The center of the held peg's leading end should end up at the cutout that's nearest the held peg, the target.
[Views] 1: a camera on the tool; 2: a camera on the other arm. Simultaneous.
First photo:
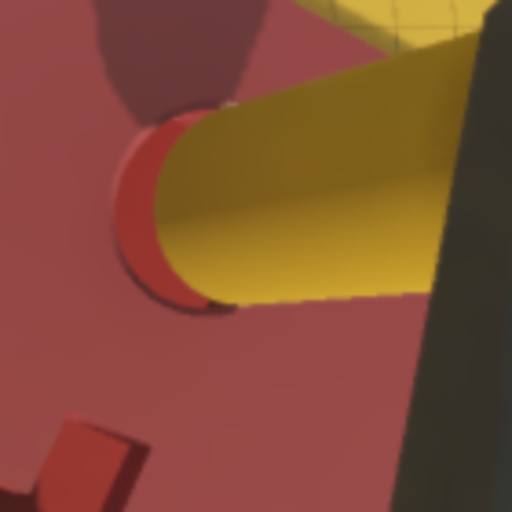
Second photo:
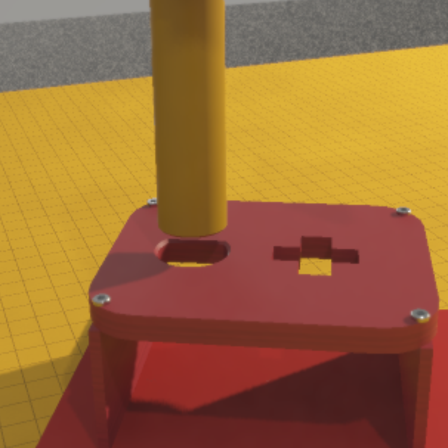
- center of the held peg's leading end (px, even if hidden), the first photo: [245, 202]
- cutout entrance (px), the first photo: [214, 206]
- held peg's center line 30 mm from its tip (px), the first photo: [395, 174]
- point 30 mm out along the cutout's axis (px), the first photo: [334, 170]
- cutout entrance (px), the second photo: [192, 249]
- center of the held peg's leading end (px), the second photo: [192, 226]
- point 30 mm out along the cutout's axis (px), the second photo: [189, 148]
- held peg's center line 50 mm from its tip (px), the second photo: [188, 47]
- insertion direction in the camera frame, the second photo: [0.01, 0.93, 0.37]
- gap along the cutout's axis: 6.7 mm
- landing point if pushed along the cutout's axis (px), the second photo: [193, 248]
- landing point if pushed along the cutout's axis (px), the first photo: [221, 209]

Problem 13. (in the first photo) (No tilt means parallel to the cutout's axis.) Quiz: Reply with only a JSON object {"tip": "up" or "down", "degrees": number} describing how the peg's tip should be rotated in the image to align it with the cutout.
{"tip": "down", "degrees": 2}

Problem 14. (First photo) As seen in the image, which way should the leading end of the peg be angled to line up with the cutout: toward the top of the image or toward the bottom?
bottom

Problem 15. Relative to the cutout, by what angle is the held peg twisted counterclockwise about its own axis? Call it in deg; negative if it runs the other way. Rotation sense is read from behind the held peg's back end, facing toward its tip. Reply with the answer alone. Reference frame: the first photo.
4

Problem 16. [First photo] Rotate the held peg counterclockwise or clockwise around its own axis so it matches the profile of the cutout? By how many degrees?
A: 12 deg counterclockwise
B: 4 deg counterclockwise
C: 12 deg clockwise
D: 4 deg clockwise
D

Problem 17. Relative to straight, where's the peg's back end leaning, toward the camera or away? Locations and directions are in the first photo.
It's leaning away from the camera.

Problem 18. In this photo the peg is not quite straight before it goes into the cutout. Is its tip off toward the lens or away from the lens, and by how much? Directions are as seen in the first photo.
Toward the lens, 3°

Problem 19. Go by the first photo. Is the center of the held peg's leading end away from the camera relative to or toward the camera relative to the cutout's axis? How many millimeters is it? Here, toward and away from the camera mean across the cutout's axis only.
away, 0.6 mm
